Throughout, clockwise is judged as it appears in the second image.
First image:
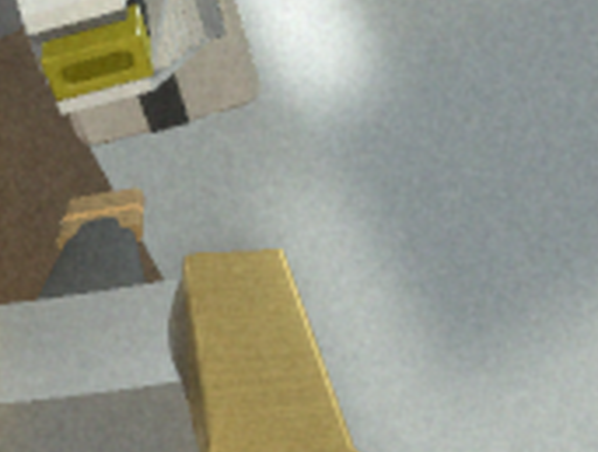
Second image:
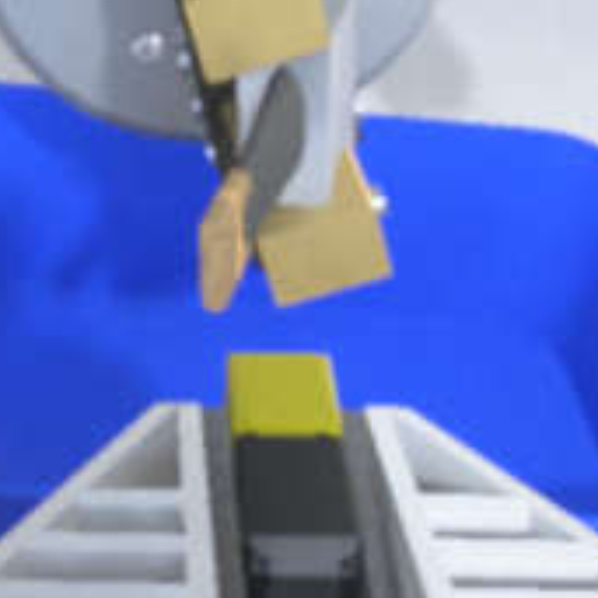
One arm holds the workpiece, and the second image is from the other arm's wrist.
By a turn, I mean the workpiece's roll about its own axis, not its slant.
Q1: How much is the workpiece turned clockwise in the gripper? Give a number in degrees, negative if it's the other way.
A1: 13
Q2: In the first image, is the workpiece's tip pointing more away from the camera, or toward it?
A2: Away
